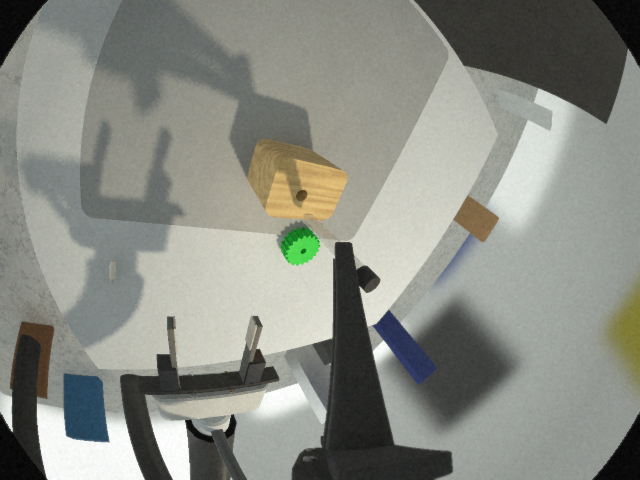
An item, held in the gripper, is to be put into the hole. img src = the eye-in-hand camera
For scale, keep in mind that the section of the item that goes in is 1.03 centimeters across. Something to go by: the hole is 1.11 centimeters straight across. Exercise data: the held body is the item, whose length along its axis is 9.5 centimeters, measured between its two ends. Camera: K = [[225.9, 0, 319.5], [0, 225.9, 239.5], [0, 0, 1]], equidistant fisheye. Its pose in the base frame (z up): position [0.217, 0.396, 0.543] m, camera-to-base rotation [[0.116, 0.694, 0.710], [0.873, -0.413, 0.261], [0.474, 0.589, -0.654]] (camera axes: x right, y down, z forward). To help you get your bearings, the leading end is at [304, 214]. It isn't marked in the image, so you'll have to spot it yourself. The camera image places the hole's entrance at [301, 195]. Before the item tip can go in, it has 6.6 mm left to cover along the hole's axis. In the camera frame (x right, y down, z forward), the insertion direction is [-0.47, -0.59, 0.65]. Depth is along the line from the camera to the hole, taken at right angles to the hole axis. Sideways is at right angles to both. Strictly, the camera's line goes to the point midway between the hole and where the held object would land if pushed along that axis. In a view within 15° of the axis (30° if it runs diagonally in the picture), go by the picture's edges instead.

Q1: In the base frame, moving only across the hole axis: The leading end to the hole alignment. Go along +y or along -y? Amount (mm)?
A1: 3.3 mm +y

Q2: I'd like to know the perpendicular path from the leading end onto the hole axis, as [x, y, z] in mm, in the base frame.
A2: [-15.7, 3.3, 0.0]

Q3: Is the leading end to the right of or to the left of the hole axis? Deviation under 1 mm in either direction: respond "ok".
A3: Left

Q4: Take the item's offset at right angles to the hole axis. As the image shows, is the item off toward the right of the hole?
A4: No

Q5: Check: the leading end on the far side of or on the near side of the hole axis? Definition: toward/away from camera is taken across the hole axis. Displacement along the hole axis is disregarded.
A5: Far side

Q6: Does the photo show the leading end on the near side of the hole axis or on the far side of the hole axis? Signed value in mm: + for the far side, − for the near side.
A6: 13.0

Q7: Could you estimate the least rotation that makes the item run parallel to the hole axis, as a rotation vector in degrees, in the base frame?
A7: [1, 5, 0]

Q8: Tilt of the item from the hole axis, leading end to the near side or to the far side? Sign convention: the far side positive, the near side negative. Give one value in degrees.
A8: 4

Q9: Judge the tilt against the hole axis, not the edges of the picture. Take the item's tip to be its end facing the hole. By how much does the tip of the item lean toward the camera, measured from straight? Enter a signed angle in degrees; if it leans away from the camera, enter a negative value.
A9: -4°

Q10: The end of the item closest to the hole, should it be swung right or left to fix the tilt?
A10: It should be swung right.

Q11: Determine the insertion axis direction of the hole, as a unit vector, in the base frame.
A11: [0.00, 0.00, -1.00]
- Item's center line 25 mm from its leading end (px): [317, 228]
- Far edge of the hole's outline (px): [305, 199]
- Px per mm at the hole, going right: 1.2
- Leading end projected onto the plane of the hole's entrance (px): [301, 210]
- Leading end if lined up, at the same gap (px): [305, 198]
